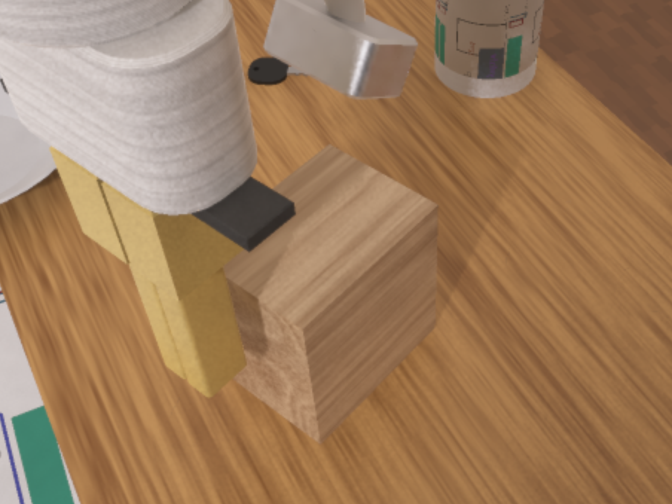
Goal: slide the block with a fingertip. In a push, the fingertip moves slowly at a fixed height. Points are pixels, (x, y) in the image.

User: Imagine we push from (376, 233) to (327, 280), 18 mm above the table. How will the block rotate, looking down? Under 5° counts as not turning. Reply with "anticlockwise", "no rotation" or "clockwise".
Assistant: anticlockwise
